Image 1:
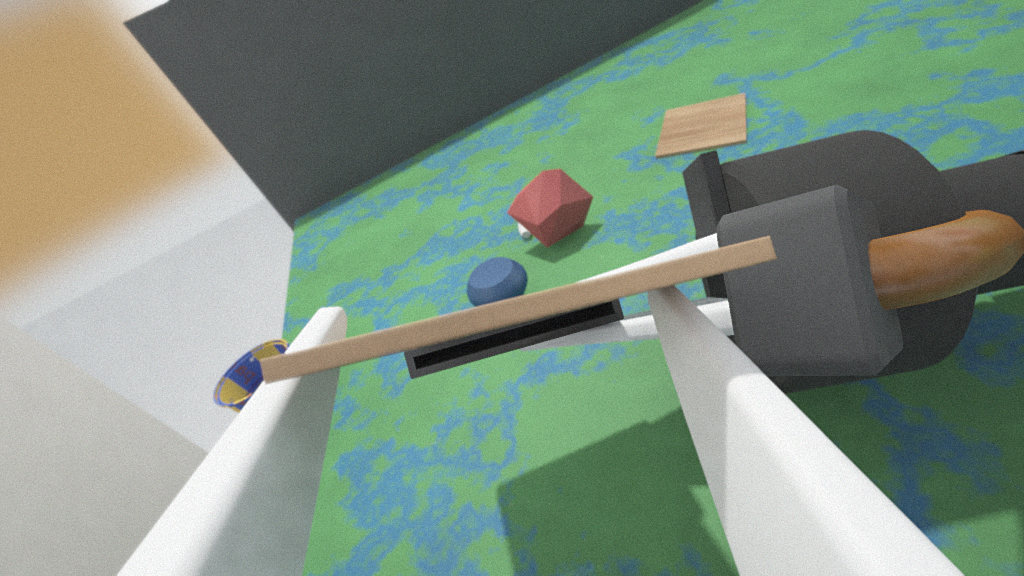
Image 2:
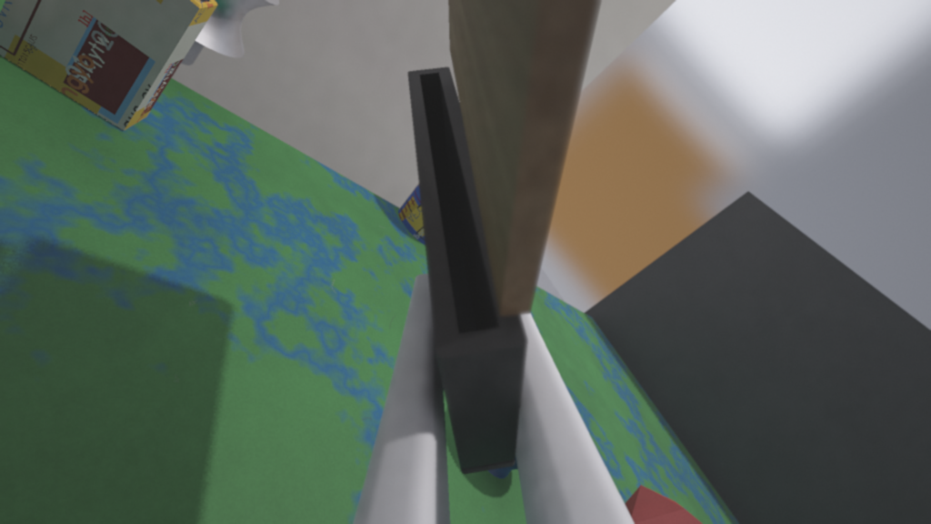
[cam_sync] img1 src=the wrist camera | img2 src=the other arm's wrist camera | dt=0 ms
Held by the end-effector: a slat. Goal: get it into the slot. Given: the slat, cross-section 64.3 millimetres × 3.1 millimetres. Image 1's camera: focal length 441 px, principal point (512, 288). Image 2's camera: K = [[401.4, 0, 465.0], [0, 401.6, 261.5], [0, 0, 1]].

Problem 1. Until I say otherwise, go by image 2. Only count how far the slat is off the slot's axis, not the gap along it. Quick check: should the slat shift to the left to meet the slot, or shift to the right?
It should shift to the left.
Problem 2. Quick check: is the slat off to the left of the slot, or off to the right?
It's off to the right.
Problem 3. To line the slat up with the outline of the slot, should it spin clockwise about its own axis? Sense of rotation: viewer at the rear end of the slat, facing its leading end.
No
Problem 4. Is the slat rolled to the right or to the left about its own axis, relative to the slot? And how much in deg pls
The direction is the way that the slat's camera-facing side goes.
2.1° left
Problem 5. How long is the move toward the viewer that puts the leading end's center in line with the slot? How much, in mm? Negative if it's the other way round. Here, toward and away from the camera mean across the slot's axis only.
0.3
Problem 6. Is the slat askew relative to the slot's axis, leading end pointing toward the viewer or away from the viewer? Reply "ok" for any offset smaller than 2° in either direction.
Away
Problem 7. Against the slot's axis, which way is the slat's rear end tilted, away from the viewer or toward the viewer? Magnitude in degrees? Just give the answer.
2.7° toward
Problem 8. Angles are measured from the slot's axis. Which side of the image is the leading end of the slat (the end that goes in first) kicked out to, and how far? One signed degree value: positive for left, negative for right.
3.2°
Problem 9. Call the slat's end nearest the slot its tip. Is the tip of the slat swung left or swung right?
It's swung left.
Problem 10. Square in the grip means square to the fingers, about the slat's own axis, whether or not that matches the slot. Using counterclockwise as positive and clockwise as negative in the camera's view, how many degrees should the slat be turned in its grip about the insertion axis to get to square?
-9.4°
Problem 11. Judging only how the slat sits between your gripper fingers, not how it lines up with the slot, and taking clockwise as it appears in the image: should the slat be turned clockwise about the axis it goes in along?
Yes
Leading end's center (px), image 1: (510, 320)
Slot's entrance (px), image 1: (513, 335)
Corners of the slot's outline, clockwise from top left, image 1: (412, 357), (611, 300), (615, 313), (416, 369)
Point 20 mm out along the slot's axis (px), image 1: (513, 341)
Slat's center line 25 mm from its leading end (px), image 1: (512, 318)
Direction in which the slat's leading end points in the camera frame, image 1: [-0.03, 0.09, 1.00]
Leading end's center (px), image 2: (476, 137)
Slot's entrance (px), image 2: (445, 156)
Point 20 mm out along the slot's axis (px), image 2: (430, 11)
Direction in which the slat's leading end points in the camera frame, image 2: [0.00, 0.65, 0.76]
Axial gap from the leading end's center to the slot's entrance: 2.6 mm
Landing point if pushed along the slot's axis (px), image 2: (476, 153)
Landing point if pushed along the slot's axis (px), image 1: (510, 320)
